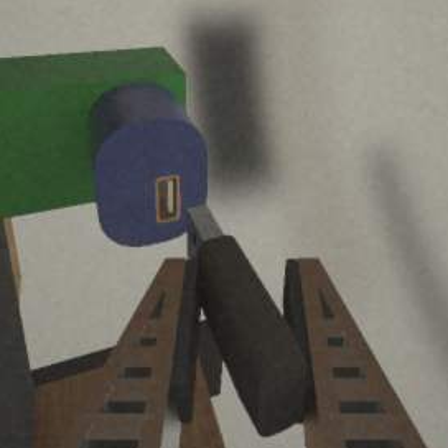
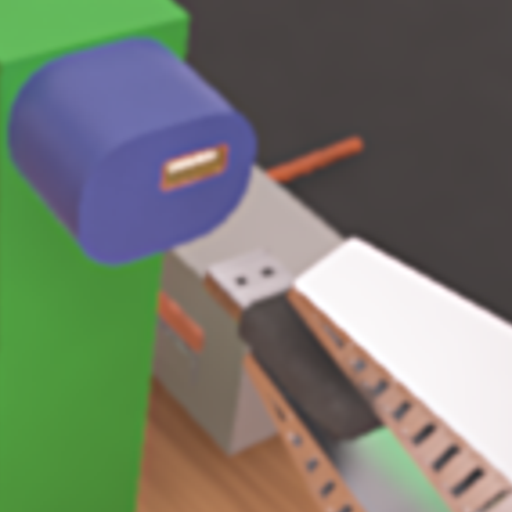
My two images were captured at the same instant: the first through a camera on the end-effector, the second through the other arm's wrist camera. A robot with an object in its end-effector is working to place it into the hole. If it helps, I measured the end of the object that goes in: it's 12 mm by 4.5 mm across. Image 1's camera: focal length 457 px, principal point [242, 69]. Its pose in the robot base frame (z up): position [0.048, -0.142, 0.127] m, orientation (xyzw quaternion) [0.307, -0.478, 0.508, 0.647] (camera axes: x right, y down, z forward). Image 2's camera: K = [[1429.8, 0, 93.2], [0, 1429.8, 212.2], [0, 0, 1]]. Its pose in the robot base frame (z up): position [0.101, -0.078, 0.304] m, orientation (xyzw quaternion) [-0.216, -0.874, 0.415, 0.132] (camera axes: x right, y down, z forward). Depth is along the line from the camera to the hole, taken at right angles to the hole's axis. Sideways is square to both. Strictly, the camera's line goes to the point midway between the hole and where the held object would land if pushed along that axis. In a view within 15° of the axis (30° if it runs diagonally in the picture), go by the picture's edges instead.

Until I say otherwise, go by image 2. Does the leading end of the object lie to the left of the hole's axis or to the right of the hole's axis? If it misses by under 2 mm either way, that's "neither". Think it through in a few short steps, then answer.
Leading end at [233, 267], hole at [194, 167]
Gap along the axis ≈ 27.1 mm
Pushed straight in, it lands at [150, 179]
Its miss has a component of 40.1 px left
Scale that way ≈ 5.52 px/mm
Offset = 40.1 / 5.52 = 7.3 mm
So: left

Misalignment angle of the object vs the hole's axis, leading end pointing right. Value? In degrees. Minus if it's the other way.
-1

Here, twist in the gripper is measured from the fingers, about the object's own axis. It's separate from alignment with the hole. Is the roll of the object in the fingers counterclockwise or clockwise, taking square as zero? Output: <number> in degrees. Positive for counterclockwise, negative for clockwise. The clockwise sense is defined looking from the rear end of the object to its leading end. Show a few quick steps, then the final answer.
Across its leading end, its midline runs from [203, 277] to [263, 257]
Square in the fingers, that would run from [203, 278] to [263, 256]
So it's rolled about 2° clockwise
So: -2

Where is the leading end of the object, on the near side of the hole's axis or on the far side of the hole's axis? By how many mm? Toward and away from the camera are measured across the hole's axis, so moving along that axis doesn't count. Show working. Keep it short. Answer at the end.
Image 2: leading end at [233, 267], hole at [194, 167]
Image 1: leading end at [196, 230], hole at [167, 199]
Let g be the gap along the axis, d the offset away from image 2's camera, and s the offset to the right in image 2
s ≈ -7.3 mm
In image 2 it looks 16.6 mm out along the axis: 0.76 g + 0.65 d + 0.01 s = 16.6
In image 1 it looks 3.1 mm across the axis (right is positive): -0.93 d + 0.36 s = 3.1
Solving: g = 27.2 mm, d = -6.2 mm
So: near side, 6.2 mm

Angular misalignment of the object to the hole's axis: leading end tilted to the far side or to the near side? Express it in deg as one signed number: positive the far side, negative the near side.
+1

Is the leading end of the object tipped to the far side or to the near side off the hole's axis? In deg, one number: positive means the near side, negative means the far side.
-1
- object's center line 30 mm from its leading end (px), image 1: [255, 345]
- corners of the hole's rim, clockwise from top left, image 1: [158, 180], [176, 177], [177, 217], [159, 220]
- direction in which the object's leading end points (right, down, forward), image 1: [-0.39, -0.29, 0.87]
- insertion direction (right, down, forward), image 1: [-0.36, -0.30, 0.88]
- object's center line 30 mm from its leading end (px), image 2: [342, 378]
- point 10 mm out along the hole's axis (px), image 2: [224, 197]
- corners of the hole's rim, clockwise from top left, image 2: [166, 164], [224, 147], [221, 169], [164, 187]
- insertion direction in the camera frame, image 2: [-0.49, -0.56, 0.67]
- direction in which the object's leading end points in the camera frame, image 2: [-0.49, -0.54, 0.69]
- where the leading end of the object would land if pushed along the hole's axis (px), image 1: [168, 168]

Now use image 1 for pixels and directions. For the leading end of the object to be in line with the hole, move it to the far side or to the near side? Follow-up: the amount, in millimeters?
far side, 8.9 mm

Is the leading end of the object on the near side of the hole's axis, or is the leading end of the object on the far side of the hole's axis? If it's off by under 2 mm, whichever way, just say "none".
near side
